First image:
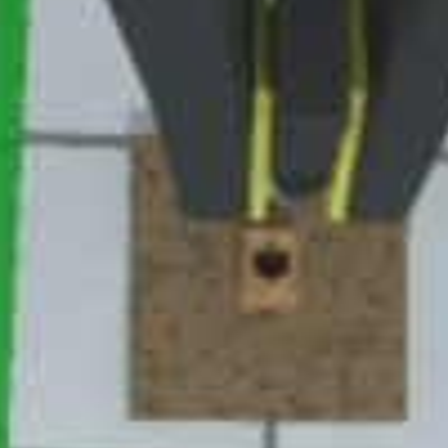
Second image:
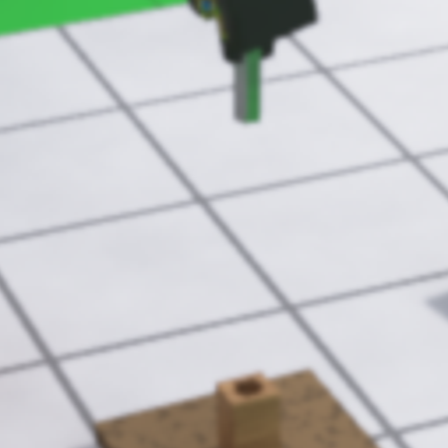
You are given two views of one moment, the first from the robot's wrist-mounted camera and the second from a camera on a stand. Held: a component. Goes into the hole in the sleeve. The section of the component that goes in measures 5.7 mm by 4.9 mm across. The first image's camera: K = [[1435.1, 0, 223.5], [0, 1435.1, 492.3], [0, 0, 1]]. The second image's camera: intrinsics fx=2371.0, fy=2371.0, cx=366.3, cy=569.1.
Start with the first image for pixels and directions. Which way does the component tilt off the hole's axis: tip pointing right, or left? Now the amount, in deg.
0 degrees
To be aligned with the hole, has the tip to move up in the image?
Yes
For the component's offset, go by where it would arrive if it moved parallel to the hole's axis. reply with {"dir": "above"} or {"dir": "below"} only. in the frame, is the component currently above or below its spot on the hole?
{"dir": "below"}
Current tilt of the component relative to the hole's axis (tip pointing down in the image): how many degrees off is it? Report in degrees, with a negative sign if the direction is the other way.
-2
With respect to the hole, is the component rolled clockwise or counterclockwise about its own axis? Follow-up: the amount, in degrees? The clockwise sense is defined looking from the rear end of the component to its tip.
Can't tell exactly from this view: probably between 10 degrees clockwise and 19 degrees counterclockwise. A closer look or another angle would help.
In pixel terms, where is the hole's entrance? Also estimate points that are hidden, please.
[271, 260]
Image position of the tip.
[287, 181]
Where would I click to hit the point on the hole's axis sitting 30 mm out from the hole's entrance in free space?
[279, 216]
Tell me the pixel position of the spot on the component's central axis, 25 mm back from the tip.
[298, 128]
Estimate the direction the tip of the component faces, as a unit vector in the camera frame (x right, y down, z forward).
[0.00, 0.00, 1.00]
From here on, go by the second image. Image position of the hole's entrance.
[247, 387]
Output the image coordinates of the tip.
[247, 118]
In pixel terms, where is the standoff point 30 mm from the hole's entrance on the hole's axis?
[243, 248]
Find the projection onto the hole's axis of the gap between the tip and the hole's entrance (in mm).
56
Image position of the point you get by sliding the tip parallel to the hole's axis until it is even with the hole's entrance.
[255, 385]
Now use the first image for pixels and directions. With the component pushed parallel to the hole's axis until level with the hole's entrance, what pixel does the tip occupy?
[271, 271]
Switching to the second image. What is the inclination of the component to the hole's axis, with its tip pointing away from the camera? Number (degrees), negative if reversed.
-1
